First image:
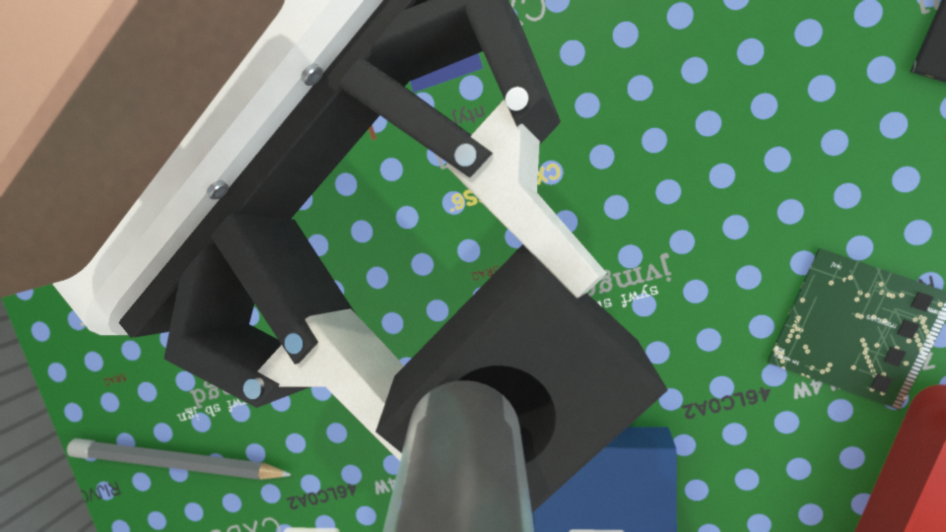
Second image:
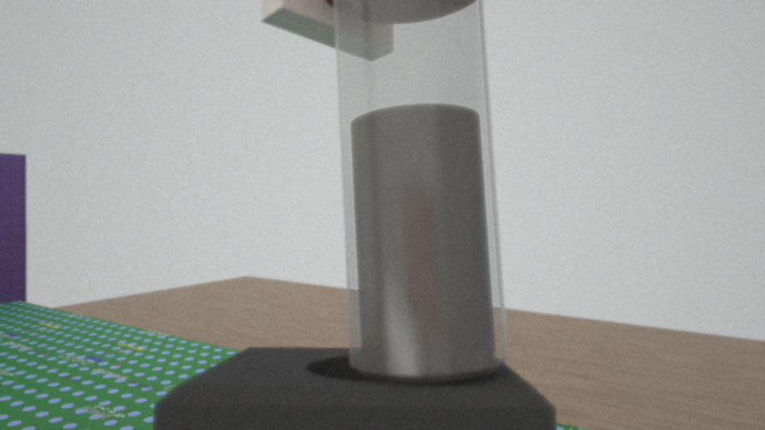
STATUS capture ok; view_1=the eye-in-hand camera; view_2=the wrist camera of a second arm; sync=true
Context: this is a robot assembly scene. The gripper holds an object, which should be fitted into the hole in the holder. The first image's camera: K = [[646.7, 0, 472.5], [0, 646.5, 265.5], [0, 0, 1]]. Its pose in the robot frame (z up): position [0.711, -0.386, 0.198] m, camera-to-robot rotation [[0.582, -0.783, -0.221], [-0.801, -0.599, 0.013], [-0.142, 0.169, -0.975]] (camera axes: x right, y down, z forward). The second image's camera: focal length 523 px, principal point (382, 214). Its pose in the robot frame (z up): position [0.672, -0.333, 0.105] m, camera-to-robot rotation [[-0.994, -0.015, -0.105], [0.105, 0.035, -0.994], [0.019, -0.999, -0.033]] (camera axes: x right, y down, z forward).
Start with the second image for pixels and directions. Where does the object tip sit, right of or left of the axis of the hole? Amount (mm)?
Right, 6.1 mm

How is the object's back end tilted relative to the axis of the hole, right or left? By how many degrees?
Left, 3°

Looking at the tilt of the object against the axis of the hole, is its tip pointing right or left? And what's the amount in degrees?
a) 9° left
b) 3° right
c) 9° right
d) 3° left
b

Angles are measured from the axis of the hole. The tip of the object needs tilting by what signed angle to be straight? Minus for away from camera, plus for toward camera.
+2°

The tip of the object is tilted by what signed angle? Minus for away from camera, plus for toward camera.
-2°

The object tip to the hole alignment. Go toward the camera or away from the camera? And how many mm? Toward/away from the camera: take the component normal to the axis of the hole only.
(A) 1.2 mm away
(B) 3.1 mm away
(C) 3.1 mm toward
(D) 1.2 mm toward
B

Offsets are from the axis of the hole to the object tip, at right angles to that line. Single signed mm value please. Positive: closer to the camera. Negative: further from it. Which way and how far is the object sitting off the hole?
3.1
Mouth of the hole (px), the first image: (498, 418)
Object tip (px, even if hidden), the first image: (464, 430)
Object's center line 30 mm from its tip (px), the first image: (459, 520)
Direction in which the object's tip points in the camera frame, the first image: [0.01, -0.20, 0.98]
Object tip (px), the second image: (428, 365)
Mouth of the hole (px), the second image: (384, 366)
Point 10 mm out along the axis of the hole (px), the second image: (385, 295)
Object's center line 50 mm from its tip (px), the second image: (408, 13)
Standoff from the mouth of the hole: 0.7 mm
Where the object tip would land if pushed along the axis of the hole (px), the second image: (428, 370)
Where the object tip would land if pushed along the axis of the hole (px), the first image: (464, 428)
